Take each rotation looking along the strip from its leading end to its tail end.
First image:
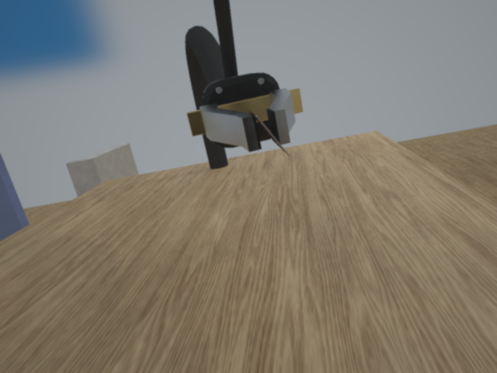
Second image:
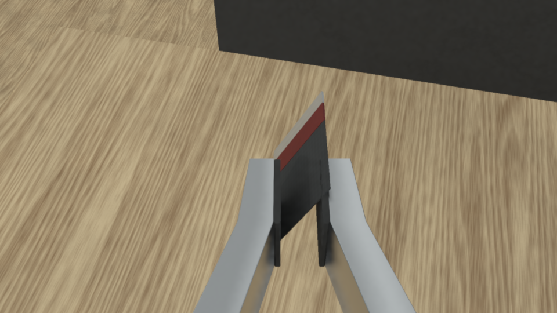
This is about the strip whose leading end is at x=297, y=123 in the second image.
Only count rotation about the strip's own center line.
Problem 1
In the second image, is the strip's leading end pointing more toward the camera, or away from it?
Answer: Away
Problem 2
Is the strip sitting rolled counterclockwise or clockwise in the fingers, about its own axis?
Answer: Counterclockwise
